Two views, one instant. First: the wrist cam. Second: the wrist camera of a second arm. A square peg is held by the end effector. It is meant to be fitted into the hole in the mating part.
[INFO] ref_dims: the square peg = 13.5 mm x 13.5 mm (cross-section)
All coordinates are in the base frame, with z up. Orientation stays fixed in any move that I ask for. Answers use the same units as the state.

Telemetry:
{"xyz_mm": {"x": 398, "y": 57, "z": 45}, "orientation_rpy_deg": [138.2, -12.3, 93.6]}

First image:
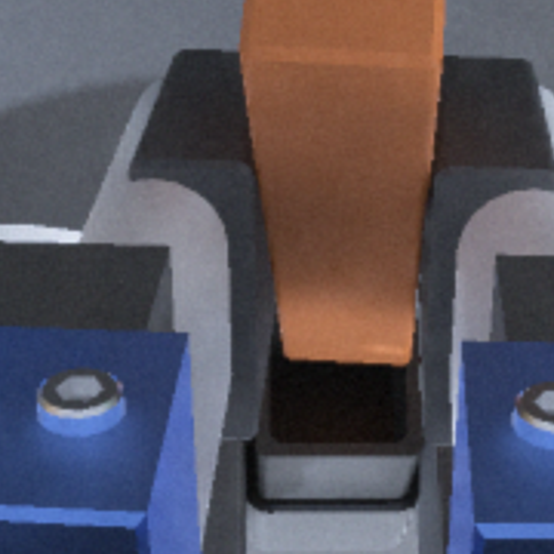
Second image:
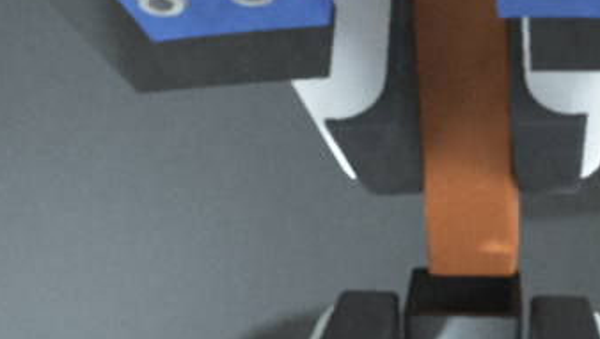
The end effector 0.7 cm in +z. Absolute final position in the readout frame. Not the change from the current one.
{"x": 398, "y": 57, "z": 52}
